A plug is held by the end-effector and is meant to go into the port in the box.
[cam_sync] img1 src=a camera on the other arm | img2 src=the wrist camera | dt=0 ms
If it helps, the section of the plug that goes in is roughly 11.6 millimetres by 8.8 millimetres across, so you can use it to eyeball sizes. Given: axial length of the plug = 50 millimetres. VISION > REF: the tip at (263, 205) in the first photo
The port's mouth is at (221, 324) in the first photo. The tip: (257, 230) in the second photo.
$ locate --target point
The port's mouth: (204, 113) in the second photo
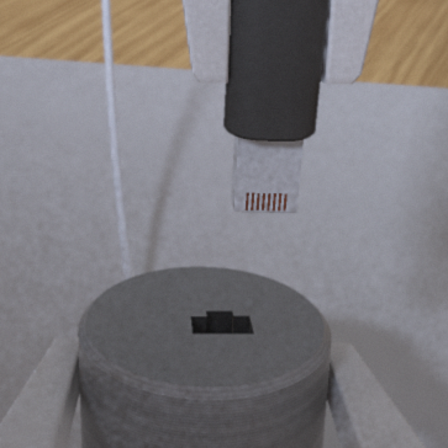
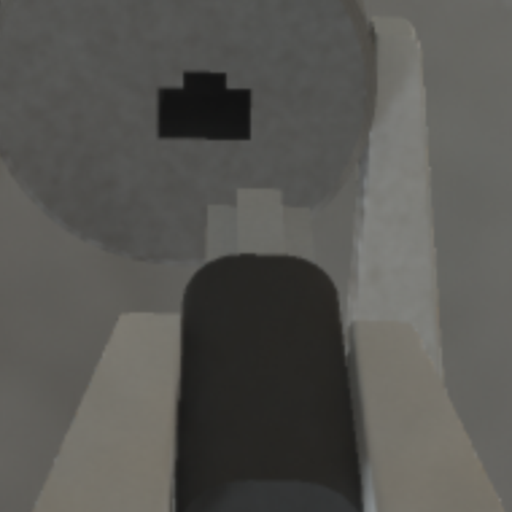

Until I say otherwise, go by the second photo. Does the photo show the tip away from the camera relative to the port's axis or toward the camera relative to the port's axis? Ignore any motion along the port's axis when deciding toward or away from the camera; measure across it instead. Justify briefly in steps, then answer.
The second photo: tip at (257, 230), port at (204, 113)
The first photo: tip at (263, 205), port at (221, 324)
Let g be the gap along the axis, d the offset away from the second photo's camera, and s the offset to the right in the second photo
s ≈ 6.8 mm
In the second photo it looks 12.8 mm out along the axis: 0.39 g + 0.92 d - 0.04 s = 12.8
In the first photo it looks 22.3 mm out along the axis: 0.87 g - 0.49 d + 0.05 s = 22.3
Solving: g = 26.8 mm, d = 2.8 mm
=> Away
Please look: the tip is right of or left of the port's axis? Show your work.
Tip at (257, 230), port at (204, 113)
Gap along the axis ≈ 26.8 mm
Pushed straight in, it lands at (256, 135)
Its miss has a component of 52.3 px right
Scale that way ≈ 7.67 px/mm
Offset = 52.3 / 7.67 = 6.8 mm
=> Right
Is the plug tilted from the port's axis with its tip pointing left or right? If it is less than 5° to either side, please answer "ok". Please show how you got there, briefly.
Tip at (257, 230)
30 mm back along its center line: (264, 393)
If it were straight, that would be at (259, 374)
The difference has a component of 5.3 px right
At about 10.36 px/mm, that's 5.3 / 10.36 = 0.5 mm
Its back end leans asin(0.5 / 30) = 1° that way, so its tip points left
=> ok
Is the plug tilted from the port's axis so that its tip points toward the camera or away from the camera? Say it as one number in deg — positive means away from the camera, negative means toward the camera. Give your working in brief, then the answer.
If it were straight, the plug would be seen about 27° from end-on
It's seen about 31° from end-on
Its back end leans 31 - 27 = 4° away from the camera, so its tip points toward the camera
=> -4
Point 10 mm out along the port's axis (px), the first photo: (223, 280)
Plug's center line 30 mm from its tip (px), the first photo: (275, 48)
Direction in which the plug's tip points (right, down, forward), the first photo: [-0.03, 0.94, 0.35]
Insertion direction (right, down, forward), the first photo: [-0.01, 0.96, 0.28]
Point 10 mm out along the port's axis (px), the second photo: (202, 145)
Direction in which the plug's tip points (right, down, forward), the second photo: [0.00, -0.32, 0.95]
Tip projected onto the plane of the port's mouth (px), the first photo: (257, 332)
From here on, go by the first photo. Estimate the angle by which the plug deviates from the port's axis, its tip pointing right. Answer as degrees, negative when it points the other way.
-1
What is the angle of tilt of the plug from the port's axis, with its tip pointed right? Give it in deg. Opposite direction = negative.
-1
